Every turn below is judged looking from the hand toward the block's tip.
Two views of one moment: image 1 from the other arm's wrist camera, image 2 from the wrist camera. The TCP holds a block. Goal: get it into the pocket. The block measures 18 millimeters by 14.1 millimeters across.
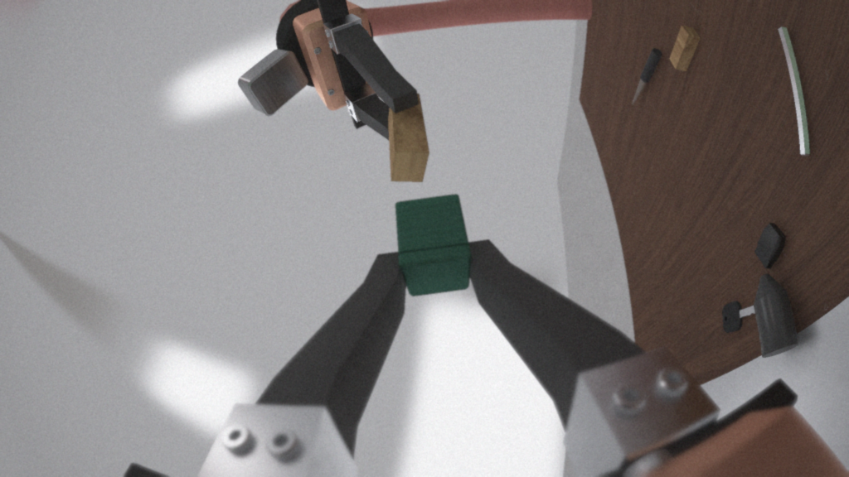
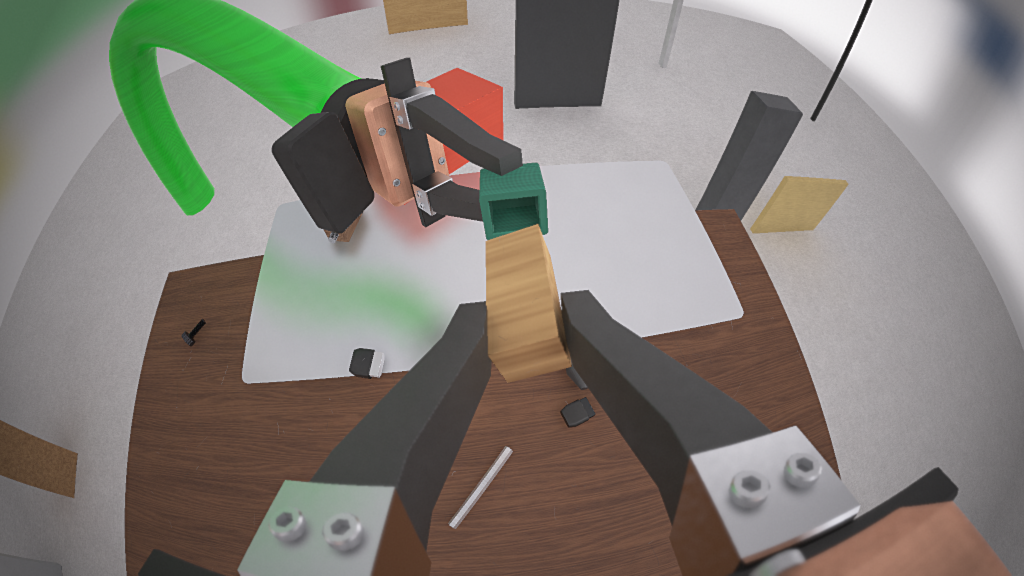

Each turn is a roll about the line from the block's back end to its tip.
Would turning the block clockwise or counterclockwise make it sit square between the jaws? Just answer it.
clockwise
